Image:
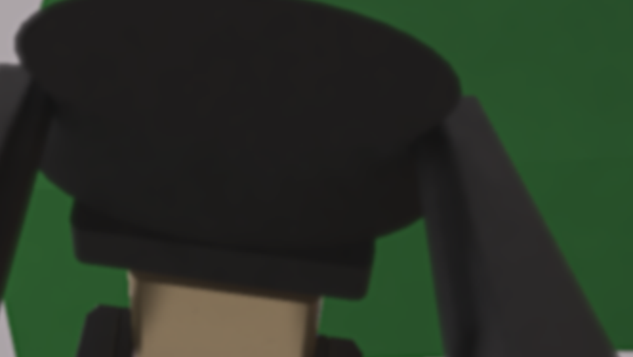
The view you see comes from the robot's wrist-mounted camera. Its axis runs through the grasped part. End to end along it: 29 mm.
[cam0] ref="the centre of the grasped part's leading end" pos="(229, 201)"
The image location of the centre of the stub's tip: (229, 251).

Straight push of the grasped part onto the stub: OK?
Yes. It's lined up and straight, so slide it straight on.

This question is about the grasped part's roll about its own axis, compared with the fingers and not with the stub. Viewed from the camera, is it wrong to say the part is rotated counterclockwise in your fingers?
Yes

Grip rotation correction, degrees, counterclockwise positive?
+4°

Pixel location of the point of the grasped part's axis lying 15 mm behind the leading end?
(232, 135)

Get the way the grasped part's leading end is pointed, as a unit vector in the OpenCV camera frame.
[0.00, 0.66, 0.75]

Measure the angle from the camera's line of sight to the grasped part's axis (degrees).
28

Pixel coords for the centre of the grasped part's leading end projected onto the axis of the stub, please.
(231, 205)

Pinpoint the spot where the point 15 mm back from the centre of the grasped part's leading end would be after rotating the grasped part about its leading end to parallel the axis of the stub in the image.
(232, 135)

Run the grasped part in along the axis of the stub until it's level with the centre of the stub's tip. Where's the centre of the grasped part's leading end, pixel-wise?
(227, 248)
